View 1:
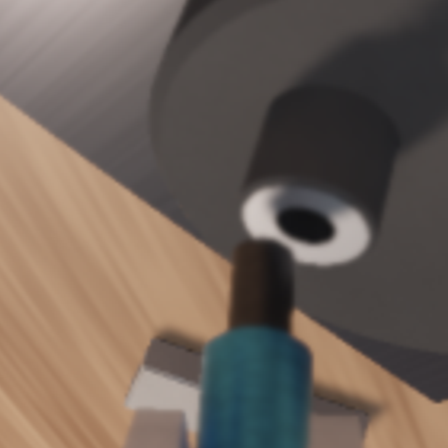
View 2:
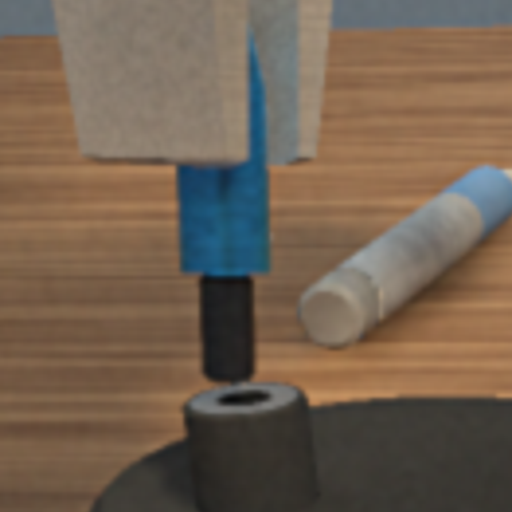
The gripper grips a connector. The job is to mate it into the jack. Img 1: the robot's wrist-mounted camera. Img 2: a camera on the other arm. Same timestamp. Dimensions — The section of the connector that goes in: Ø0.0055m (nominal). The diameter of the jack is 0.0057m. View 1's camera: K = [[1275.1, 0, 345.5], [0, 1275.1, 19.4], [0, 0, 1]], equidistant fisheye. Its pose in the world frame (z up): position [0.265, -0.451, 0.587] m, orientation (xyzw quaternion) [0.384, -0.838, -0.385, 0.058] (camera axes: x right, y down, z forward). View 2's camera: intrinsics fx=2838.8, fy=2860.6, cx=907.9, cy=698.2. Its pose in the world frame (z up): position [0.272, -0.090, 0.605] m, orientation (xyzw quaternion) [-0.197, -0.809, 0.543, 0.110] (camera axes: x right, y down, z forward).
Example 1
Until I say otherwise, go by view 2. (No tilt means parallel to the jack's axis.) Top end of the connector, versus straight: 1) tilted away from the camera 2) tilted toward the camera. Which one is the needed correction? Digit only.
2
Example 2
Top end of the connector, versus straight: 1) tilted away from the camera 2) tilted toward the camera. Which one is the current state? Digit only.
1
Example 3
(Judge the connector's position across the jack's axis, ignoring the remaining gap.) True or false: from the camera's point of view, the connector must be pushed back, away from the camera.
True
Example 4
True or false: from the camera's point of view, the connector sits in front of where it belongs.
True
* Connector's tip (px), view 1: (264,248)
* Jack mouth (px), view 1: (305,226)
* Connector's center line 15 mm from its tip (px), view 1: (255,399)
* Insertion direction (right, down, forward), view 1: [0.20, -0.69, 0.70]
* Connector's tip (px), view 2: (229,381)
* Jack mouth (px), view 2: (244,398)
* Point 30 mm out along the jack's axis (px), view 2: (206,105)
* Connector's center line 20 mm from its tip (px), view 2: (222,180)
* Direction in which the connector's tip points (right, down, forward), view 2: [-0.02, 0.98, 0.21]
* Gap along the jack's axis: 2.8 mm
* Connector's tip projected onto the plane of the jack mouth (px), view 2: (232,407)
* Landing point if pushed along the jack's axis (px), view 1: (271,223)
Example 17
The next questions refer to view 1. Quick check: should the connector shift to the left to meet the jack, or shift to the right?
It should shift to the right.
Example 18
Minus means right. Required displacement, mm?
-2.9 mm
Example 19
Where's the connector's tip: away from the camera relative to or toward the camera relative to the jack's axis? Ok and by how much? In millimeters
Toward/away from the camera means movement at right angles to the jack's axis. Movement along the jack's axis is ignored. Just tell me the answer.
Away, 1.1 mm
